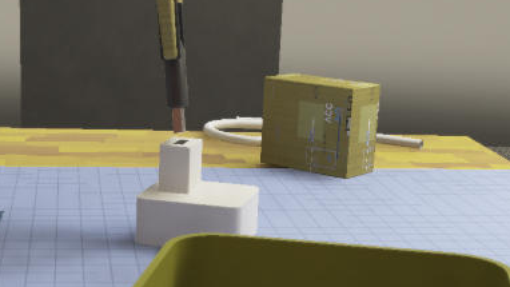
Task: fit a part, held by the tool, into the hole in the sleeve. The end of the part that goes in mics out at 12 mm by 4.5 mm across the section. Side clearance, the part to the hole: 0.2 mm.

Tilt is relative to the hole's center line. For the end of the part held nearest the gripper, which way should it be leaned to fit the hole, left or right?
right
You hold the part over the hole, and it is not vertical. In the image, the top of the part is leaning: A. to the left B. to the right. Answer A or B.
A
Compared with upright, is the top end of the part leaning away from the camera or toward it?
away
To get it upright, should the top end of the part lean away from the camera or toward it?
toward
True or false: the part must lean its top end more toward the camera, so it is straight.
True
